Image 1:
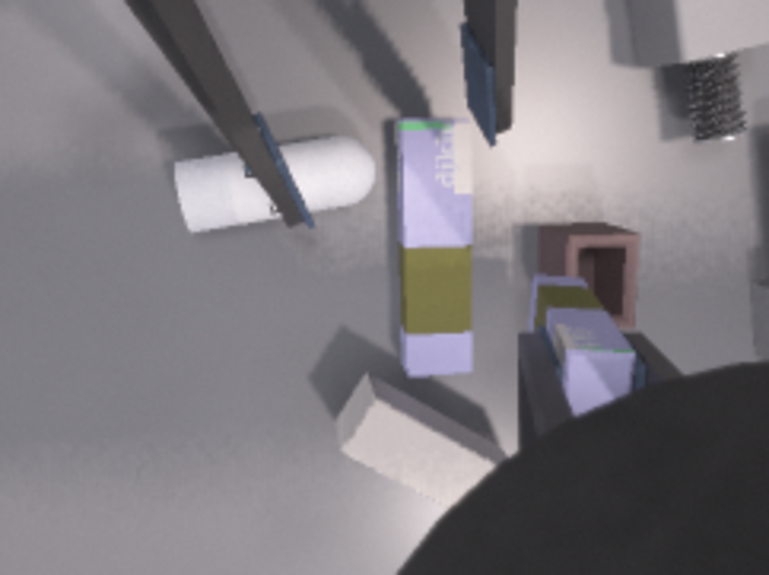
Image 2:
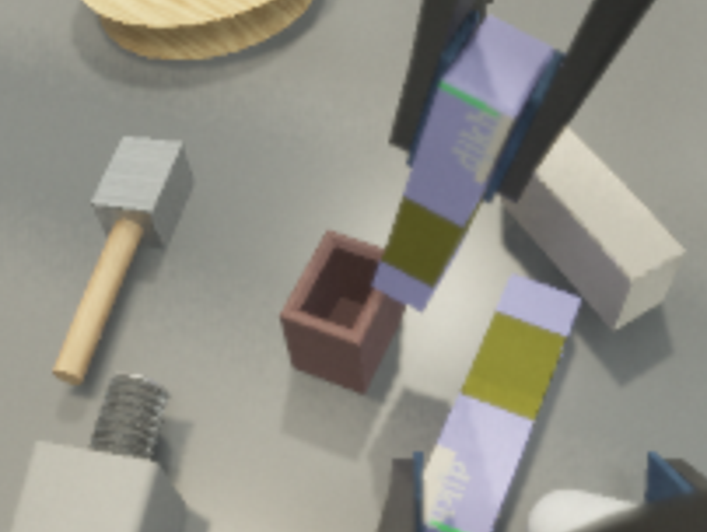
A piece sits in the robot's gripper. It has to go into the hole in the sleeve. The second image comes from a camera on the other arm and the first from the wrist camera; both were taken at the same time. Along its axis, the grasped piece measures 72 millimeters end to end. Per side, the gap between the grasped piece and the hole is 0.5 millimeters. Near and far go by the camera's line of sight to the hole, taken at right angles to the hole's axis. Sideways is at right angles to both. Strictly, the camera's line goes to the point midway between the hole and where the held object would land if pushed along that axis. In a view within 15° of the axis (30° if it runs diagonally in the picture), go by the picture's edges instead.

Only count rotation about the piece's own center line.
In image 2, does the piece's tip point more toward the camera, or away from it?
Away
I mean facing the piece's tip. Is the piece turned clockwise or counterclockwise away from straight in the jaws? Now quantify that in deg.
4° counterclockwise
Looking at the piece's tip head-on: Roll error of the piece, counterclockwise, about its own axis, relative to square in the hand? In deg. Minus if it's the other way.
4
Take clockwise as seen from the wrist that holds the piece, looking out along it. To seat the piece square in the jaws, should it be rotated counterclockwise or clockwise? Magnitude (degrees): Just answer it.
4° counterclockwise
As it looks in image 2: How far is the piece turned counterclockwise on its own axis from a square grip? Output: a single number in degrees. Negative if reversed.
-4
